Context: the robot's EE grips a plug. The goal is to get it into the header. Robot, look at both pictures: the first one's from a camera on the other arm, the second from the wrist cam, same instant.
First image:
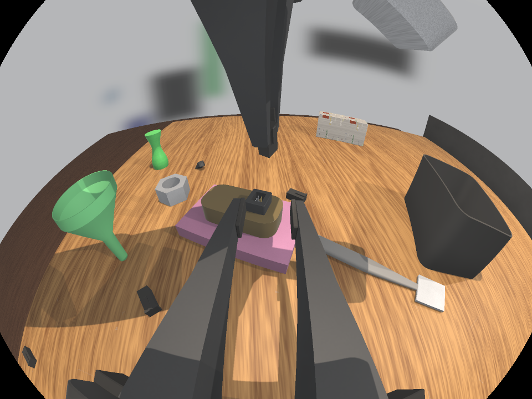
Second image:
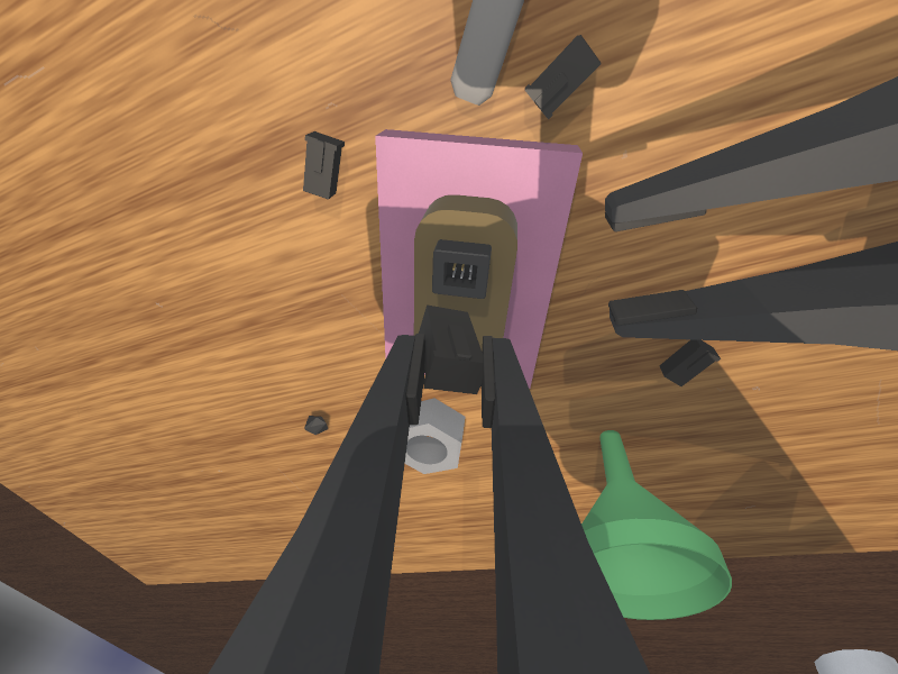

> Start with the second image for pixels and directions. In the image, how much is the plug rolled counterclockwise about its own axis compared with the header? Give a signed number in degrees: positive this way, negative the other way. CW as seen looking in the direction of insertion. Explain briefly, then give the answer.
Across its tip, its midline runs from (422, 318) to (462, 324)
Matched to the header, that would run from (421, 322) to (463, 320)
So it's rolled about 13° clockwise
So: -13

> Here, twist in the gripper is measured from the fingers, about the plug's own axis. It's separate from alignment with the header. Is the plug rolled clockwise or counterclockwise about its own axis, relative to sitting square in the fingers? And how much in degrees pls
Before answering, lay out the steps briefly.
Across its tip, its midline runs from (422, 318) to (462, 324)
Square in the fingers, that would run from (421, 323) to (463, 320)
So it's rolled about 16° clockwise
So: Clockwise, 16°

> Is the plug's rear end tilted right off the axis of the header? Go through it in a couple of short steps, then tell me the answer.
Tip at (443, 321)
20 mm back along its center line: (455, 370)
If it were straight, that would be at (429, 370)
The difference has a component of 24.7 px right
At about 4.5 px/mm, that's 24.7 / 4.5 = 5.5 mm
Its rear end leans asin(5.5 / 20) = 16° that way, so its tip points left
So: Yes

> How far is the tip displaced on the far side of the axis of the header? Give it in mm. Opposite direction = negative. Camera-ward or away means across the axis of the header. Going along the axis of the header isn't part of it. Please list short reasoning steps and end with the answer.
The second image: tip at (443, 321), header at (459, 275)
The first image: tip at (268, 152), header at (258, 196)
Let g be the gap along the axis, d the offset away from the second image's camera, and s the offset to the right in the second image
s ≈ -1.4 mm
In the second image it looks 12.6 mm out along the axis: 0.46 g + 0.89 d + 0.01 s = 12.6
In the first image it looks 31.1 mm out along the axis: 0.79 g + 0.32 d - 0.53 s = 31.1
Solving: g = 41.3 mm, d = -7.2 mm
So: -7.2

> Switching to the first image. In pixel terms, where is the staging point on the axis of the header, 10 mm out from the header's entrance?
(258, 186)

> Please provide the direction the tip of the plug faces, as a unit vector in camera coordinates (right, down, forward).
[0.07, 0.58, 0.81]

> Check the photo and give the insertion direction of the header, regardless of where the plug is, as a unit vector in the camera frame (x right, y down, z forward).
[-0.02, 0.78, 0.63]

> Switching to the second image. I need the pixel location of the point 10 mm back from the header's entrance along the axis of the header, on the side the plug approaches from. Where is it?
(456, 289)

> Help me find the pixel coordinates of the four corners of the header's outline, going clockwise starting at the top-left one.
(444, 262), (477, 265), (475, 288), (443, 285)

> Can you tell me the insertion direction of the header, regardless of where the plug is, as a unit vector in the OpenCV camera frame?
[0.13, -0.57, 0.81]

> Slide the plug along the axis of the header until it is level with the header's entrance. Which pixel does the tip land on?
(460, 256)

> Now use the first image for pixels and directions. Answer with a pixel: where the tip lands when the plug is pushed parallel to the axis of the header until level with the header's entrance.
(267, 198)
